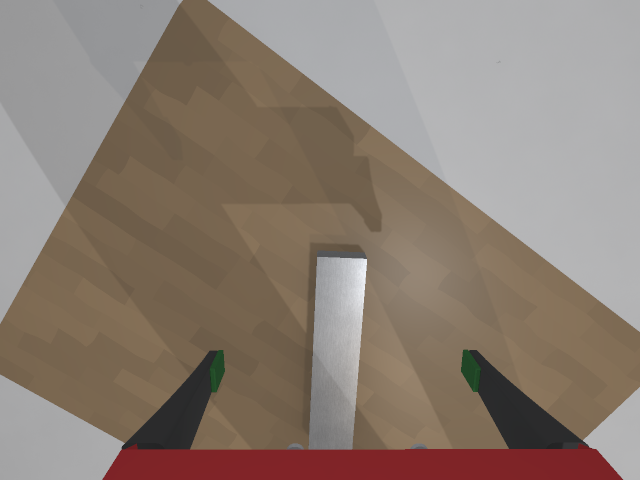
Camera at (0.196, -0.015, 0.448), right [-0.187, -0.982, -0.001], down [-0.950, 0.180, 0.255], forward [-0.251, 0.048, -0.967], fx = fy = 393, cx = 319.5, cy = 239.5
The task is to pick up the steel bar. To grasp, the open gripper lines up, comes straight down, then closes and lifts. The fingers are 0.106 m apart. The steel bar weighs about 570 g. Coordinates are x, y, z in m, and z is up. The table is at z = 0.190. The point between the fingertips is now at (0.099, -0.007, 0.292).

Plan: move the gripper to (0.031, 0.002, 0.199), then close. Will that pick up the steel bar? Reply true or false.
true
